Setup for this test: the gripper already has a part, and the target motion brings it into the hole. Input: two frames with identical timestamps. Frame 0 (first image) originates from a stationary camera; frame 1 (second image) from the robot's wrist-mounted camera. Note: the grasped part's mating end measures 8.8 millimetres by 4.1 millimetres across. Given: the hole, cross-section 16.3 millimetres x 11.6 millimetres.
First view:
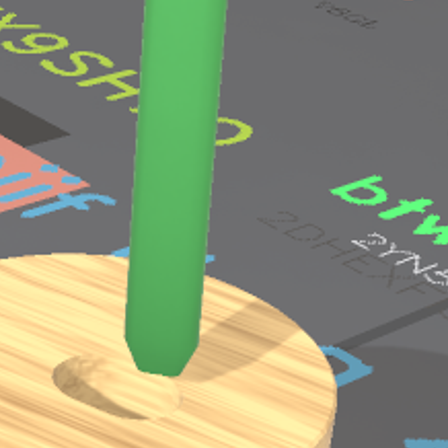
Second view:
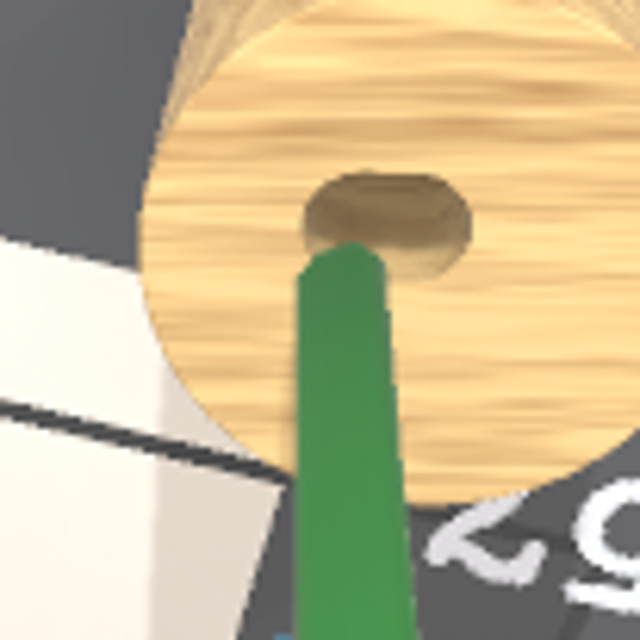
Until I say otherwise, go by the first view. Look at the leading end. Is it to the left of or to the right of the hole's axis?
right
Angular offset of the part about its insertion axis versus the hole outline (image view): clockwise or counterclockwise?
counterclockwise
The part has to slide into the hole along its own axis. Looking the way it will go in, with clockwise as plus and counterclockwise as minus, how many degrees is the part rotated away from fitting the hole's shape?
-19°
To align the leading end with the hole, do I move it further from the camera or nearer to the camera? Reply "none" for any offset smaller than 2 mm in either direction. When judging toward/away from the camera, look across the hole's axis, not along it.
none
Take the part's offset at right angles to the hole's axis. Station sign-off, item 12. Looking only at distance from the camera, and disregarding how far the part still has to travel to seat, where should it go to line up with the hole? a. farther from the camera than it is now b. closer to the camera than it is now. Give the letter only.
a
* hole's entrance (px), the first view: [117, 386]
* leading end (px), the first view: [159, 369]
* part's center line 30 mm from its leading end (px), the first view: [176, 132]
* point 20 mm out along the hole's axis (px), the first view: [132, 235]
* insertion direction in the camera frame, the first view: [-0.06, 0.89, 0.45]
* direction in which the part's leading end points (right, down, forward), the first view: [-0.03, 0.91, 0.42]
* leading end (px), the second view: [339, 258]
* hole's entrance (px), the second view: [386, 227]
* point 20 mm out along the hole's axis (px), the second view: [386, 332]
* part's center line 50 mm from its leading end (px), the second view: [353, 579]
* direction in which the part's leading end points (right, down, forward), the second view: [-0.16, -0.61, 0.78]
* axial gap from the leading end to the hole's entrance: 3 mm
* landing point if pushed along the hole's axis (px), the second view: [340, 242]
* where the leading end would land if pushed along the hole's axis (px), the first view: [156, 393]
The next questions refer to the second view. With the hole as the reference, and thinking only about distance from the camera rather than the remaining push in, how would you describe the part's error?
Further from the camera than the target
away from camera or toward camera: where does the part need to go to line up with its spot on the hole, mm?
toward camera, 2 mm
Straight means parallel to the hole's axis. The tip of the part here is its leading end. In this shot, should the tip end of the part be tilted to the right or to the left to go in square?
It should be tilted to the right.
